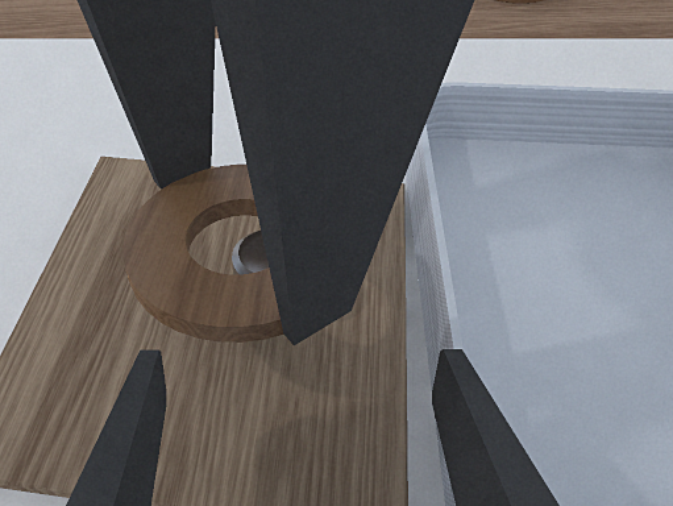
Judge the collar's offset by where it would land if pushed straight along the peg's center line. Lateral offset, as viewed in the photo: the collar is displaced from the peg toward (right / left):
Left
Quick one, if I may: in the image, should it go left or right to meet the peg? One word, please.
right
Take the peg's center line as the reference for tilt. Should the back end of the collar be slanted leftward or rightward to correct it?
It should be slanted rightward.
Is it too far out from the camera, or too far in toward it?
Too far in toward the camera, 8.5 mm.
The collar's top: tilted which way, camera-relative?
Away from the camera.
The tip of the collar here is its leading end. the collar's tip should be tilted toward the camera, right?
no
